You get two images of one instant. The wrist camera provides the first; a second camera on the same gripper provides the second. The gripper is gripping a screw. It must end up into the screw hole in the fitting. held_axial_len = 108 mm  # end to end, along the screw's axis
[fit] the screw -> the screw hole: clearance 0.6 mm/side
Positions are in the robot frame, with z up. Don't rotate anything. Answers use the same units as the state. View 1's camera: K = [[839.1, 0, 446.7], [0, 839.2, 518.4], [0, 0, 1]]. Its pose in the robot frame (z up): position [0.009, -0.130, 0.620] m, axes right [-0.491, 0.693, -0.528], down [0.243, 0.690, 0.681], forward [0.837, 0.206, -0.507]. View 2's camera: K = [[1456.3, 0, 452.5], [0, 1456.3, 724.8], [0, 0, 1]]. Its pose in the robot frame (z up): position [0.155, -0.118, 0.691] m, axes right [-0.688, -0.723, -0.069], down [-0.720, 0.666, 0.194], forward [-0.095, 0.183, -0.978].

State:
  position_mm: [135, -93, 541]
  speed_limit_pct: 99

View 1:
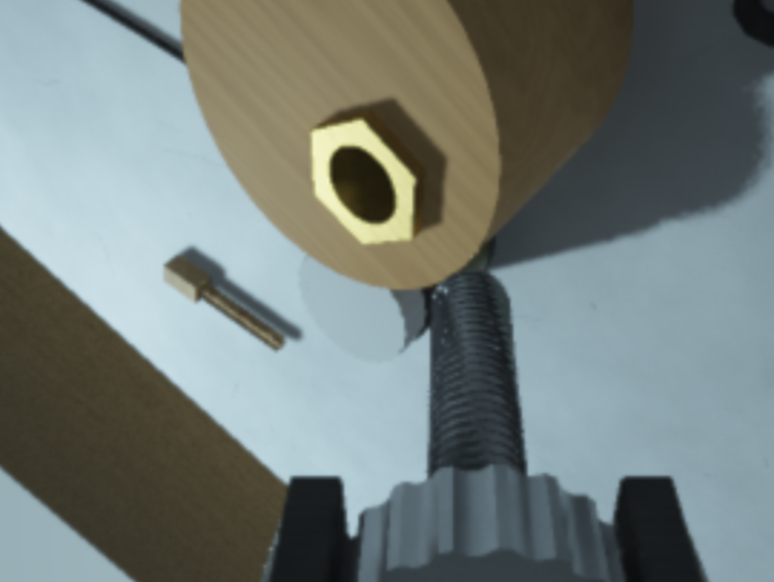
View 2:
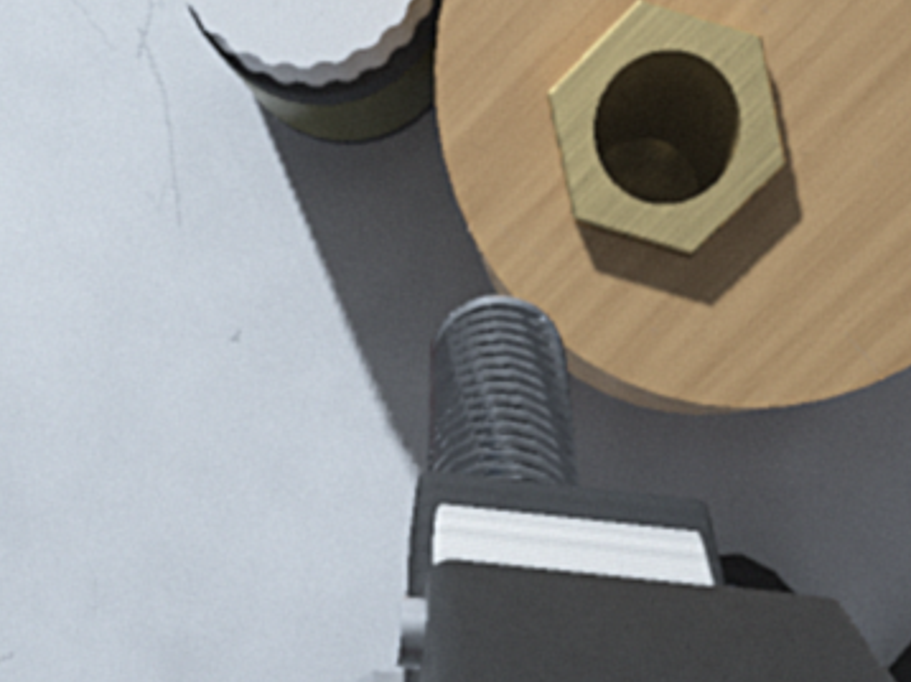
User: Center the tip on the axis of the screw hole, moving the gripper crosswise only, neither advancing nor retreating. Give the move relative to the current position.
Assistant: [7, -39, 0]
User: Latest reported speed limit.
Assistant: 99%
